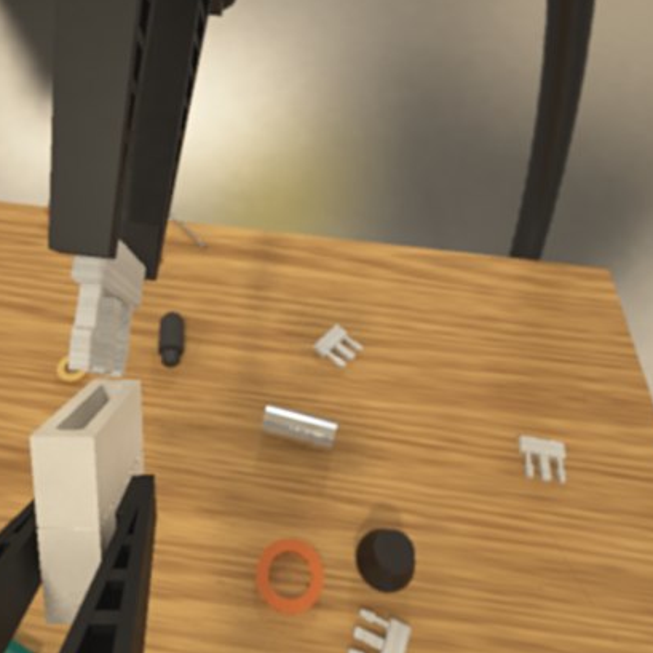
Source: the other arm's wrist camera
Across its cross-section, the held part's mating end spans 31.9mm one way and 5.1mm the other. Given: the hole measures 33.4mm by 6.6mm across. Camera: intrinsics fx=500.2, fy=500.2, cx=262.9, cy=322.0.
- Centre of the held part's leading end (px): (98, 373)
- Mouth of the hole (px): (93, 403)
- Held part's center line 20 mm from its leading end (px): (109, 299)
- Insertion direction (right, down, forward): [-0.01, 0.98, 0.19]
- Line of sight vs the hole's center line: 71 deg
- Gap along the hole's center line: 6.5 mm
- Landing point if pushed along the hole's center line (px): (100, 397)
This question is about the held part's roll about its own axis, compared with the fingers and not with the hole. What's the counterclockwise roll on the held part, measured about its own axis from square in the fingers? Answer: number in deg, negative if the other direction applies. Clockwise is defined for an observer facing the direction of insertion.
-1
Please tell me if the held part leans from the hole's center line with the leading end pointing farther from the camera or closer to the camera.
Closer
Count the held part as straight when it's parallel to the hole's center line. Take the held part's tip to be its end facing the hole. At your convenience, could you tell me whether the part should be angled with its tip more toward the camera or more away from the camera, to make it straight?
Away
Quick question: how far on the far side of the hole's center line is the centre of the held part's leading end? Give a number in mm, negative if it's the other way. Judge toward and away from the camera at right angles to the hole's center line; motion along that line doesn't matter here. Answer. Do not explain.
4.7
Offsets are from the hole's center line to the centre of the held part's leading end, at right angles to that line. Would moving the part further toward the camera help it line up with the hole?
Yes
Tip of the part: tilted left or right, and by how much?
Left by 11°
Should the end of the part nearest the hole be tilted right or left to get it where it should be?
right
